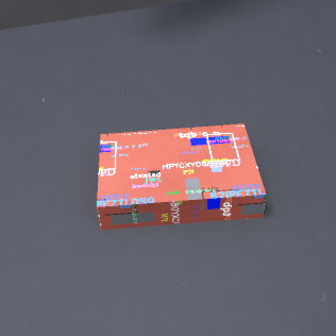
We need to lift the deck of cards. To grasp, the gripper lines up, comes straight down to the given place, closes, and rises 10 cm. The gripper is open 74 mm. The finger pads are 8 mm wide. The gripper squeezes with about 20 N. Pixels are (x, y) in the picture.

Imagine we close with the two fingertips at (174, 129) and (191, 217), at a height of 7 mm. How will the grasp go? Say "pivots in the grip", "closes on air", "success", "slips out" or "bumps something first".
success
